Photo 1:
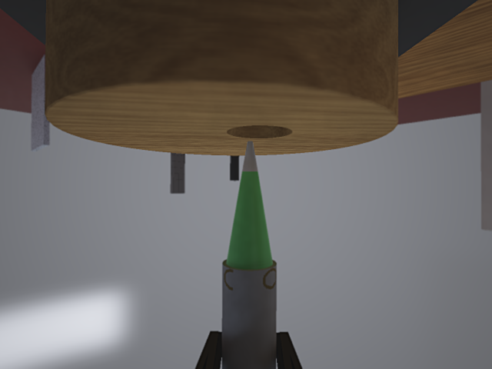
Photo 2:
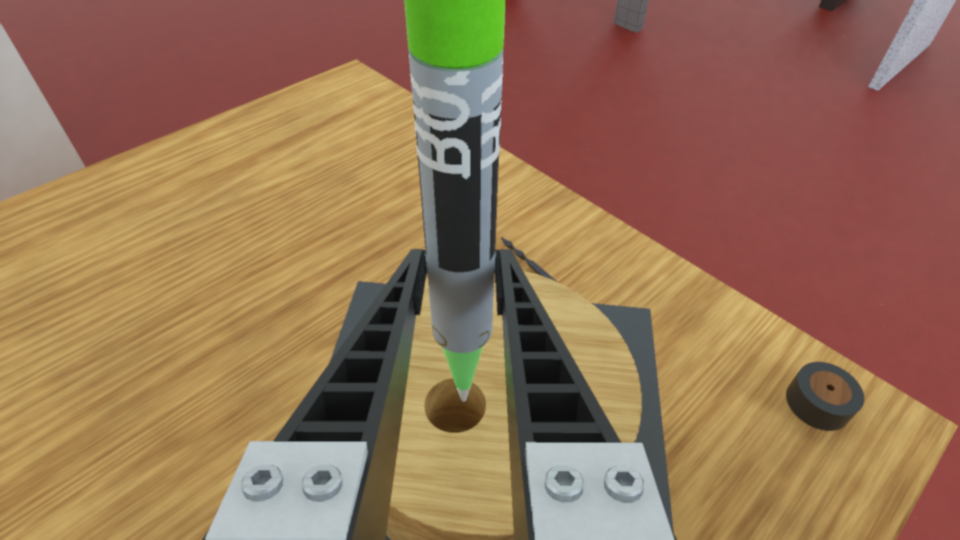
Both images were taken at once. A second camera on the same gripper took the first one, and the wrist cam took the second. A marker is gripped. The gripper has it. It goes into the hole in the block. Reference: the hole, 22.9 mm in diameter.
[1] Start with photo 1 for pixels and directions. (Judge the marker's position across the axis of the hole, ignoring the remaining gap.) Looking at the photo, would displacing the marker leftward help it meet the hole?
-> No
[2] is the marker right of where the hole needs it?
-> no
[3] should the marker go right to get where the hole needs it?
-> yes
